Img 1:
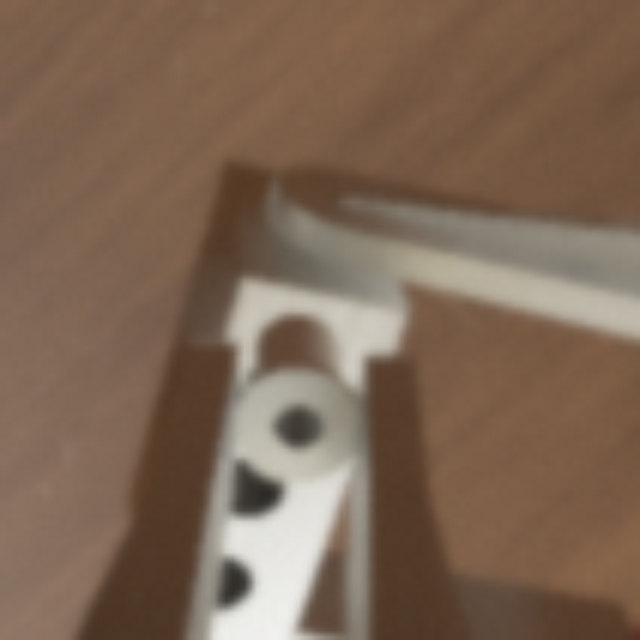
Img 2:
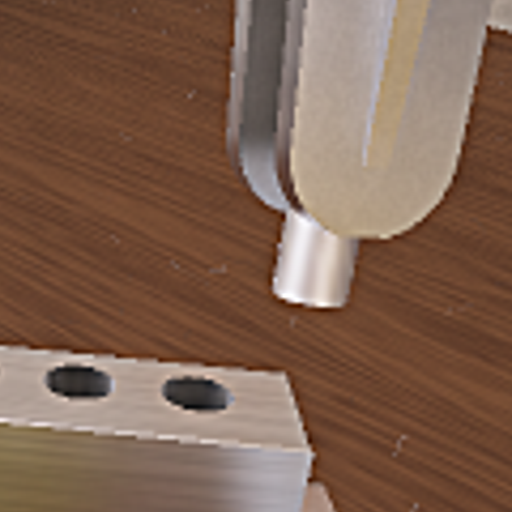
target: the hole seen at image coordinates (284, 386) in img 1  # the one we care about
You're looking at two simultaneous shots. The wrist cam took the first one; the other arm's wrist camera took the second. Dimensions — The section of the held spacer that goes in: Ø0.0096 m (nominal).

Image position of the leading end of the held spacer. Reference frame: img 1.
(297, 352)

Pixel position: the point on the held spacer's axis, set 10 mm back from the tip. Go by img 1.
(297, 396)

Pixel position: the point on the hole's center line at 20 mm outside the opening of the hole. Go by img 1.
(301, 483)

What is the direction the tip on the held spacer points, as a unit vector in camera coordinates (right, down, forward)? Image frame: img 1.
[0.01, -0.36, 0.93]

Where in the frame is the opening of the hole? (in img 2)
(196, 393)

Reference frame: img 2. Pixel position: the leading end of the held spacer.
(309, 295)

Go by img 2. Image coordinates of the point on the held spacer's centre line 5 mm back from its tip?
(316, 258)

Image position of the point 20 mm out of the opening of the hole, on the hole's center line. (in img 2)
(218, 252)

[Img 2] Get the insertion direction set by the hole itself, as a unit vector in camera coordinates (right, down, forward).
[-0.07, 0.90, 0.43]

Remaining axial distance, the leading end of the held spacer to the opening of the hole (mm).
14.0 mm

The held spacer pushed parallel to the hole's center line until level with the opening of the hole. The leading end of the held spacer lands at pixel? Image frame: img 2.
(289, 390)

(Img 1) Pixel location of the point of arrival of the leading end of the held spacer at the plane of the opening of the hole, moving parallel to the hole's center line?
(284, 291)

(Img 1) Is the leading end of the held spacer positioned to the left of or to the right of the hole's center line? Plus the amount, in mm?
2.2 mm right

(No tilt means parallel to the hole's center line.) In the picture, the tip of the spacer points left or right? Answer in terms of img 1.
right

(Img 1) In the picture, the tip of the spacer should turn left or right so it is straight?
left

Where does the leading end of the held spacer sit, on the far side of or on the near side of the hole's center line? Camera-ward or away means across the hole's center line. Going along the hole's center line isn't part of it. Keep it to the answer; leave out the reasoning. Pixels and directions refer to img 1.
near side

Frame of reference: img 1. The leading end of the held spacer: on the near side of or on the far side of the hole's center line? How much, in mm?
13.2 mm to the near side

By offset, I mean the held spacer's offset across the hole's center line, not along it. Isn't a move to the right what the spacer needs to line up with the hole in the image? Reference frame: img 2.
No

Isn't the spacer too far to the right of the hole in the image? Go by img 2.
Yes
